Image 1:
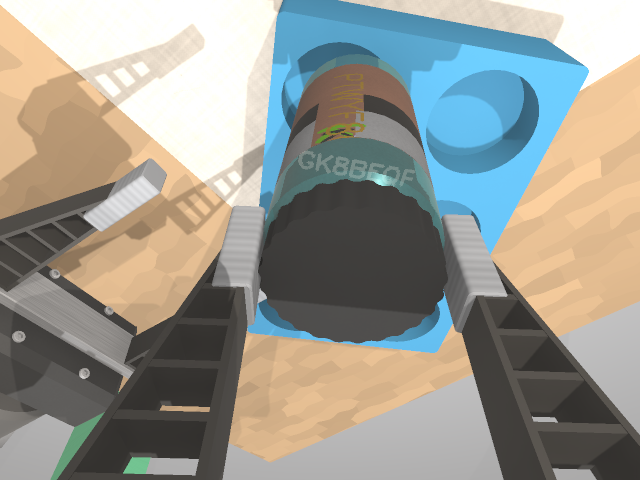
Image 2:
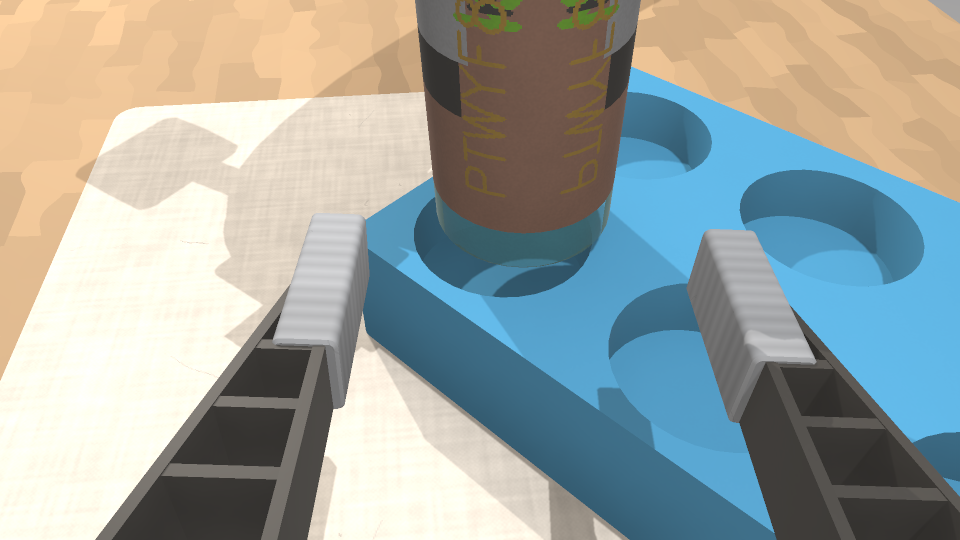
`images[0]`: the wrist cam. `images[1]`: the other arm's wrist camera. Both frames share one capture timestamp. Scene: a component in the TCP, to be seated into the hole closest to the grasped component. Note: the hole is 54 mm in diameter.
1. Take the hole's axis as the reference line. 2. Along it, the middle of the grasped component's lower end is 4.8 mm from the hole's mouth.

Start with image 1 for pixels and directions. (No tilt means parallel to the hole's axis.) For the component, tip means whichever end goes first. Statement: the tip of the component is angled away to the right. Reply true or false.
true

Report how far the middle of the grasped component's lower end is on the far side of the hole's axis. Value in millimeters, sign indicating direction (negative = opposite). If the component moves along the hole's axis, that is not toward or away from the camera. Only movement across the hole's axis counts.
3.1

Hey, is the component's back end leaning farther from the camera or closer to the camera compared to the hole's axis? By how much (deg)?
closer, 1°

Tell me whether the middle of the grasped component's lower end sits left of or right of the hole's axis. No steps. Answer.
right
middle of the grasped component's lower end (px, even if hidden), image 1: [354, 110]
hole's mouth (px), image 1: [338, 102]
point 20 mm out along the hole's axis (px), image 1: [339, 119]
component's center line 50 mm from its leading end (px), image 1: [353, 162]
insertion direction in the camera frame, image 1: [0.01, -0.63, 0.78]
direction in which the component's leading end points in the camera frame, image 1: [0.07, -0.62, 0.78]
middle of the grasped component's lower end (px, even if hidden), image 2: [522, 208]
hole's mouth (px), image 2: [502, 231]
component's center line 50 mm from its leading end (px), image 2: [525, 63]
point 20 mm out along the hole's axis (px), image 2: [505, 179]
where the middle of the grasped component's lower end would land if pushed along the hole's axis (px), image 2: [521, 220]
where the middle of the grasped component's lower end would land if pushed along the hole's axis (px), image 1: [354, 106]

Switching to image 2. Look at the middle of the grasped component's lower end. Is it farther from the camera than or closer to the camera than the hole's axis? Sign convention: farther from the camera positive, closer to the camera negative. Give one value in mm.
5.8

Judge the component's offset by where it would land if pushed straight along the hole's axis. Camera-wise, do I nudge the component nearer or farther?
nearer
